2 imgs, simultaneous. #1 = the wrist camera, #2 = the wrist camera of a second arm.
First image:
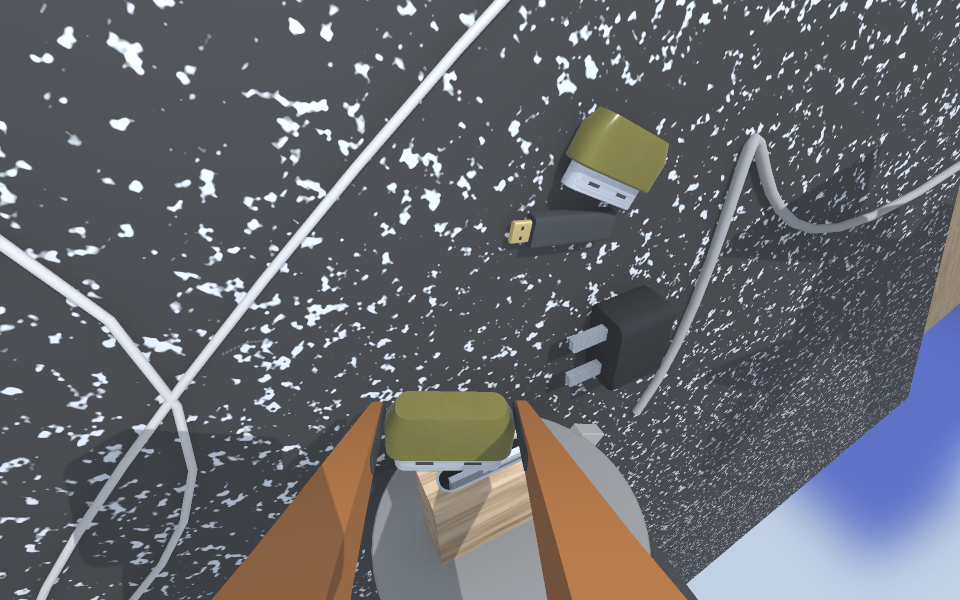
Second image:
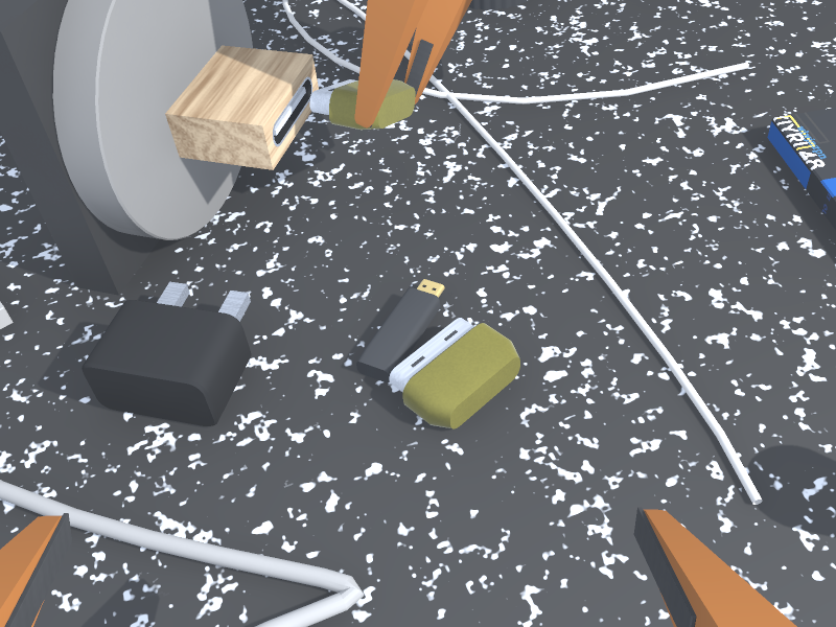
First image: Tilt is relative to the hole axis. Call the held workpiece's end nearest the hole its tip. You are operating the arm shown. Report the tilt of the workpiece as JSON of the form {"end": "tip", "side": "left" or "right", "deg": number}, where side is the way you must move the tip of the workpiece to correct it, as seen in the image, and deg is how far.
{"end": "tip", "side": "right", "deg": 5}
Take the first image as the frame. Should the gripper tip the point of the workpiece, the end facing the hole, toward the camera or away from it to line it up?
Away from it
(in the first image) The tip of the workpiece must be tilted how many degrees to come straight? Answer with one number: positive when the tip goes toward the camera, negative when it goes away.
-3°
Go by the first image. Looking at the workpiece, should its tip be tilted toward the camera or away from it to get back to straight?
away
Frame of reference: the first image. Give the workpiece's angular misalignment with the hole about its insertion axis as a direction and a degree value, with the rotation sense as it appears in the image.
clockwise 24 deg
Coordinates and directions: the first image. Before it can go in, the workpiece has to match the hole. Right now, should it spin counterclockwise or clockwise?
counterclockwise
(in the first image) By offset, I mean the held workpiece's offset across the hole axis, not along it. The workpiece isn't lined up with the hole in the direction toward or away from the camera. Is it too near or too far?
Too near
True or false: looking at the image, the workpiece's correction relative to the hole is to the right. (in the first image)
True
